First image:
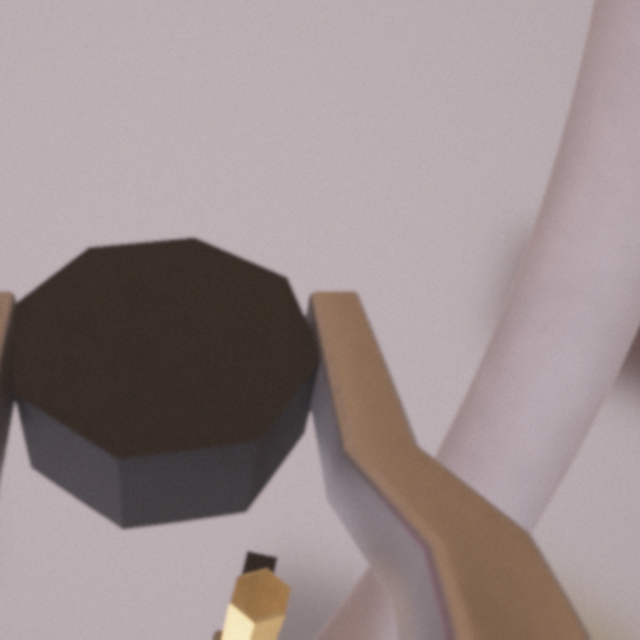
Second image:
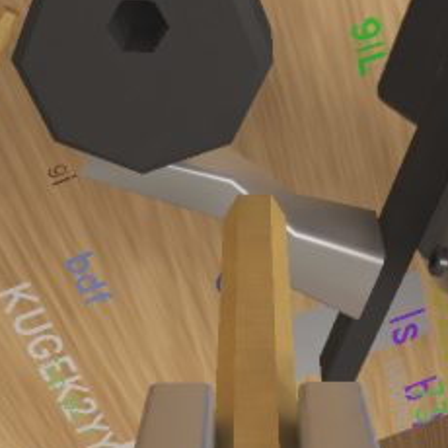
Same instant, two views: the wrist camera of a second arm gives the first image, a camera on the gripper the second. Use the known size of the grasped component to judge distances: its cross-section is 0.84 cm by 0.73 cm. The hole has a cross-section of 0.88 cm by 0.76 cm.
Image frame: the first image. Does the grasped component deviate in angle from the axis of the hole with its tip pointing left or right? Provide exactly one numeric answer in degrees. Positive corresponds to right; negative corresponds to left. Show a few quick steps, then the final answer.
Tip at [261, 594]
10 mm back along its center line: [252, 622]
If it were straight, that would be at [252, 622]
The difference has a component of 0.0 px left
At about 7.1 px/mm, that's 0.0 / 7.1 = 0.0 mm
Its rear end leans asin(0.0 / 10) = 0° that way
So: 0
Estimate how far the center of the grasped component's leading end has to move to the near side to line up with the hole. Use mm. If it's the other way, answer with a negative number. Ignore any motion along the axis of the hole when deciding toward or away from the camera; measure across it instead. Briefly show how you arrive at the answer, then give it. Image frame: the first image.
The first image: tip at [261, 594], hole at [121, 409]
The second image: tip at [254, 214], hole at [137, 26]
Let g be the gap along the axis, d the offset away from the first image's camera, and s the offset to the right in the first image
s ≈ 19.7 mm
In the first image it looks 25.5 mm out along the axis: 0.64 g - 0.76 d + 0.12 s = 25.5
In the second image it looks 23.5 mm across the axis (right is positive): -0.98 d + 0.18 s = 23.5
Solving: g = 12.0 mm, d = -20.4 mm
So: -20.4
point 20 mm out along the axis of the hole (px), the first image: [127, 490]
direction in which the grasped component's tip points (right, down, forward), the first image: [0.00, -0.78, -0.63]
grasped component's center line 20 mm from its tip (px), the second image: [255, 301]
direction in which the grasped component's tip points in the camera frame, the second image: [-0.03, -0.64, 0.77]
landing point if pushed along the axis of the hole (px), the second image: [254, 173]
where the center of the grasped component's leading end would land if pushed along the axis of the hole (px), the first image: [272, 551]
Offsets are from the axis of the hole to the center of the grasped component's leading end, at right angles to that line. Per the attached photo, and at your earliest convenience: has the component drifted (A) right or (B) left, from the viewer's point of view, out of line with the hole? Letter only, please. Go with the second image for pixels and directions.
A
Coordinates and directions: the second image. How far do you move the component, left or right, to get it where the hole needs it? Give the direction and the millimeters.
19.3 mm left
